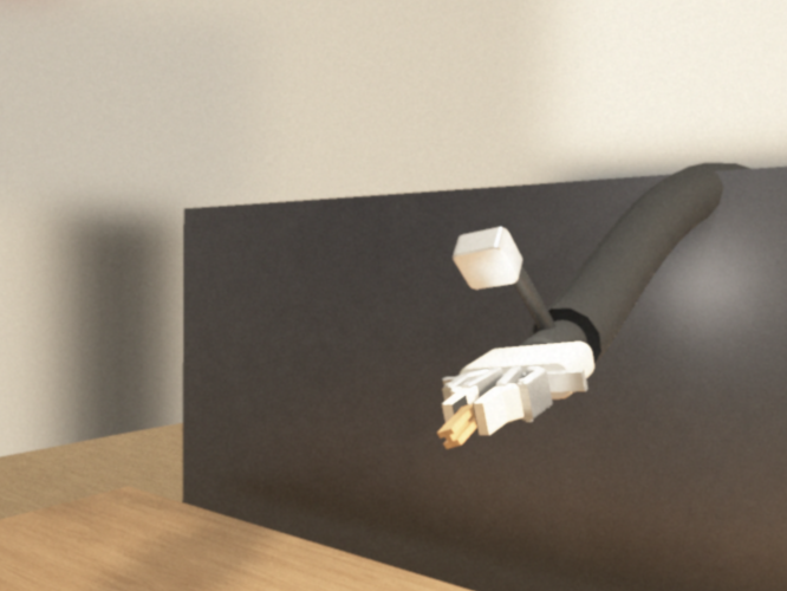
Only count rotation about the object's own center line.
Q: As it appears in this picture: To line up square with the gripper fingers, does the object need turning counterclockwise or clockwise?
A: Clockwise
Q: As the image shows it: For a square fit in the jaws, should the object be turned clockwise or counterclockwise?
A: Clockwise
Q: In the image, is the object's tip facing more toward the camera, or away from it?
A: Toward
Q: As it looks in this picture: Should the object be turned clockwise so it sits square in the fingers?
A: Yes
